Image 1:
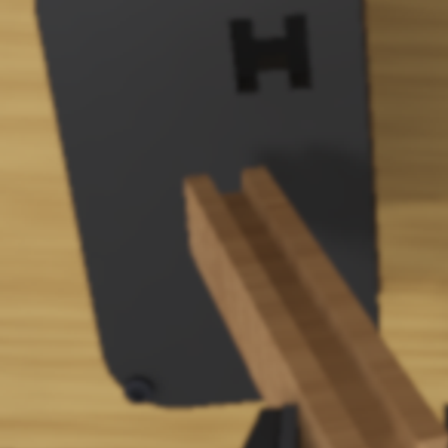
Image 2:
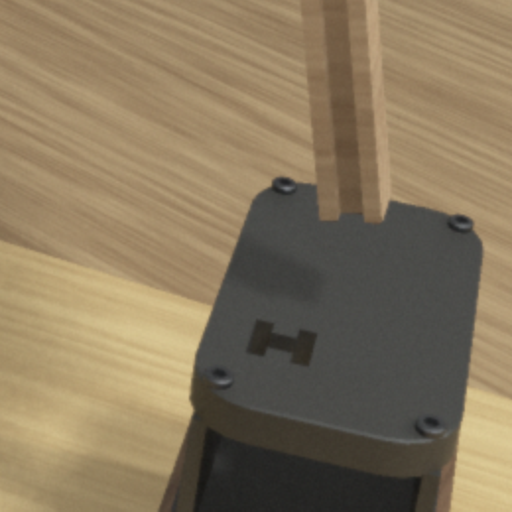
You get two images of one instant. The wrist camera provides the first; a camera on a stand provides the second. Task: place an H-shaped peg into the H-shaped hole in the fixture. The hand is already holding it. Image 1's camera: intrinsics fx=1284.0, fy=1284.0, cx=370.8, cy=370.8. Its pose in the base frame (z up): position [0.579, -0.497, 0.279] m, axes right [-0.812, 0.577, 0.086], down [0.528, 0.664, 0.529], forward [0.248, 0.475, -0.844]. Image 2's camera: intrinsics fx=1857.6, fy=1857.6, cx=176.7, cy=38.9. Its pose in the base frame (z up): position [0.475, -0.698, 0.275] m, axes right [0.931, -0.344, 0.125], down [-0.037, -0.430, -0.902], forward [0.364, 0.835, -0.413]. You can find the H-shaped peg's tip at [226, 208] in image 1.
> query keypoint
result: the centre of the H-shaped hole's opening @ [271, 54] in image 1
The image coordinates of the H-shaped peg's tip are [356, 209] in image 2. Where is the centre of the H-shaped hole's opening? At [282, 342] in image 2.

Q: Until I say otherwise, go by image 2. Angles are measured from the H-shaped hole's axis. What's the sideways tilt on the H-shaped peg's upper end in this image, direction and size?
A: Left, 13.6°

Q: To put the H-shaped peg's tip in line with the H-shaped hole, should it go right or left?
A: Left

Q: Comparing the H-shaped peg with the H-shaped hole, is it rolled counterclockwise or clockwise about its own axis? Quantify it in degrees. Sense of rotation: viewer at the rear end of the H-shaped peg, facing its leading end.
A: 2.6 deg clockwise

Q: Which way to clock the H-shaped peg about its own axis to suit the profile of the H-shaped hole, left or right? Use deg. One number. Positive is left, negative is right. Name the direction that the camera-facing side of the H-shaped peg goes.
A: -2.6

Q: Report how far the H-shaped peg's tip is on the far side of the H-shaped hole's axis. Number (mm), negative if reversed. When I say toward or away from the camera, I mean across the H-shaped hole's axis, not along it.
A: 14.2

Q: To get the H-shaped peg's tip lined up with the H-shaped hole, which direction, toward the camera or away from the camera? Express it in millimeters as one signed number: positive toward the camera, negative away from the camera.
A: 14.2

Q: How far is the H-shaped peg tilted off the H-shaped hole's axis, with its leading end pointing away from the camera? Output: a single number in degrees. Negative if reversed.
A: -0.3

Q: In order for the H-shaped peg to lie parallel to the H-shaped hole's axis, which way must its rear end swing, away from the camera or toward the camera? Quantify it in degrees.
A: 0.3 deg toward

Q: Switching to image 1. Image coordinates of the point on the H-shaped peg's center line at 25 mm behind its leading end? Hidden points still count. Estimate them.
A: [270, 283]

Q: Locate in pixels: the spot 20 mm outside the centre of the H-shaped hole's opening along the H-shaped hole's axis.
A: [274, 100]

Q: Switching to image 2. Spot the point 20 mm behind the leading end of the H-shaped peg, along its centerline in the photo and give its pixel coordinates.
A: [348, 110]

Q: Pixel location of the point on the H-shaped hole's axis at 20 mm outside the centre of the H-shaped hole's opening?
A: [298, 249]

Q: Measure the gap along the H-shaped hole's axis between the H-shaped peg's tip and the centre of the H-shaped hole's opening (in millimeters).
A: 22.5

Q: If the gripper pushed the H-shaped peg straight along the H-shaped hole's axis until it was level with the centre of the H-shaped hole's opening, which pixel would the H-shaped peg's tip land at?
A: [336, 311]

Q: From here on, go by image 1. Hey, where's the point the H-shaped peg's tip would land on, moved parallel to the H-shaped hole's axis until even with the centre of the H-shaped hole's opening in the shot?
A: [228, 148]
